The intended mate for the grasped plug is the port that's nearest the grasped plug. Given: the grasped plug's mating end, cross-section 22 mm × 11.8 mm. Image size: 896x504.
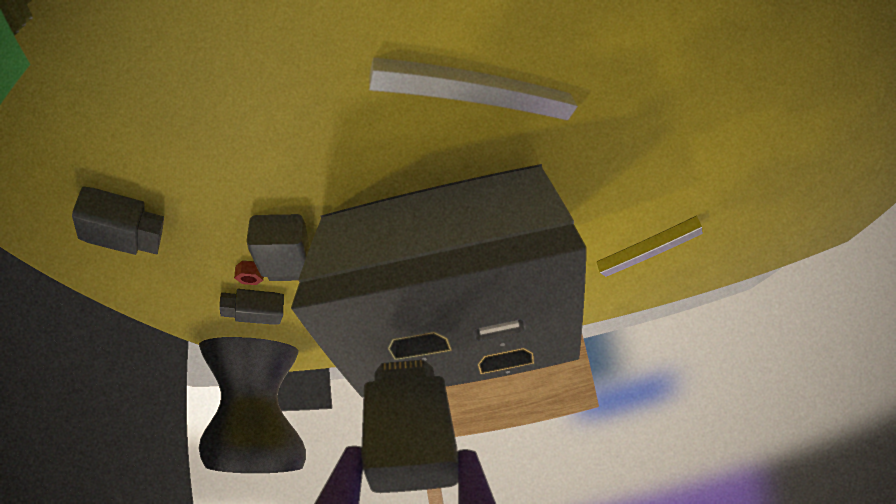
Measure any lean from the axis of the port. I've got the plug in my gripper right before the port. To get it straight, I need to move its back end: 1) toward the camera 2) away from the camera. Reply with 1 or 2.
2
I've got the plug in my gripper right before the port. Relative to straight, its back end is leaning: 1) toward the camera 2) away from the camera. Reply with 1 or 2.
1
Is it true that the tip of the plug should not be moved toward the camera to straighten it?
No
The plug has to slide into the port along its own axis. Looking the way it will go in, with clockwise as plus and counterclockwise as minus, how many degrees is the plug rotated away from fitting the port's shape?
+13°
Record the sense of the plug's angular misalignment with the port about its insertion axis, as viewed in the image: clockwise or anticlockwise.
clockwise
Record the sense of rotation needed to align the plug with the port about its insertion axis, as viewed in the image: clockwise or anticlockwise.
anticlockwise
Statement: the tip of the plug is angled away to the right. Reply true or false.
false
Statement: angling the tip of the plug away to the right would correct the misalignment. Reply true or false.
true
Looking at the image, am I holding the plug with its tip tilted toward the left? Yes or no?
Yes
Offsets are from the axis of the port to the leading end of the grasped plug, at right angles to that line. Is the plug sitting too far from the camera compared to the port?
Yes
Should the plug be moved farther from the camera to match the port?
No
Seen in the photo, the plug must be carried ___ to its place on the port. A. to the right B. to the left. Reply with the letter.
A
